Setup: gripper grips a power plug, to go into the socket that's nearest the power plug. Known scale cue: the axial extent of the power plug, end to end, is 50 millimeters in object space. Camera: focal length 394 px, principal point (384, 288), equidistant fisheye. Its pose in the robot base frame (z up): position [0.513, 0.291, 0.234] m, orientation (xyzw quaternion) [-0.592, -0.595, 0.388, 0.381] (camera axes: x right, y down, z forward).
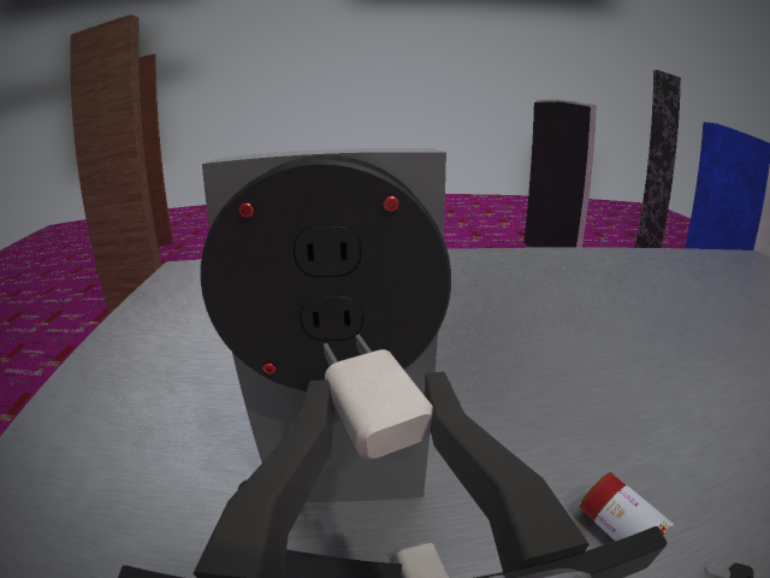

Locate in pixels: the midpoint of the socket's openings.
(331, 319)
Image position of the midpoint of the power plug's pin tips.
(341, 345)
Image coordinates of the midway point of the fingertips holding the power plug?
(378, 392)
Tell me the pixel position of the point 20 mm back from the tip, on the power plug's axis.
(361, 376)
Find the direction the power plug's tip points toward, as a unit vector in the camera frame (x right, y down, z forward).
[-0.41, -0.41, 0.81]
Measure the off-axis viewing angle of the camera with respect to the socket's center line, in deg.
29°
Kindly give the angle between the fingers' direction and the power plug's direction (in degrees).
21°
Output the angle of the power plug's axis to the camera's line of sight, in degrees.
38°
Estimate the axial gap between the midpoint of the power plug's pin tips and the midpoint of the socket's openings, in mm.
16 mm
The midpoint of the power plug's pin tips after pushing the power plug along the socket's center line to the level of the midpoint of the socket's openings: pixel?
(342, 324)
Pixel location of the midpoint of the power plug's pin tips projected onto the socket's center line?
(329, 340)
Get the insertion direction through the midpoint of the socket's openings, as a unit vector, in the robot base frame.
[-1.00, -0.08, 0.00]
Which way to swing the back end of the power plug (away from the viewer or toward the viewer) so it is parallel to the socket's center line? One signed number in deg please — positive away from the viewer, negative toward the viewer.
0
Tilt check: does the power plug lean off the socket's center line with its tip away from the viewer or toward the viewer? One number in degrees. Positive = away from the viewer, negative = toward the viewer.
0
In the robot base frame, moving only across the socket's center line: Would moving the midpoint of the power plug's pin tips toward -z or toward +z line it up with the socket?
+z
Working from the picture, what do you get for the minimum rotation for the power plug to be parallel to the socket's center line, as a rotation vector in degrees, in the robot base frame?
[0, -3, -20]
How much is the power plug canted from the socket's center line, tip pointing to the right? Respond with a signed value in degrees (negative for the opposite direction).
-20
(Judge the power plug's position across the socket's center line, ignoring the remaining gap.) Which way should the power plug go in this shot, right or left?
It should go left.
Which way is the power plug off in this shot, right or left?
It's off to the right.
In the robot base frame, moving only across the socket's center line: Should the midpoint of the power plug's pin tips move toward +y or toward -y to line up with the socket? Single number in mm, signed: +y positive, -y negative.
-4
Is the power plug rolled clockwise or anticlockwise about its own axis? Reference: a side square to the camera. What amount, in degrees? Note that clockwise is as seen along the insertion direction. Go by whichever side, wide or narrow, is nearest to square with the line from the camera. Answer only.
clockwise, 20°
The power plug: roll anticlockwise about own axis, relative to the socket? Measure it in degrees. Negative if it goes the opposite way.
+2
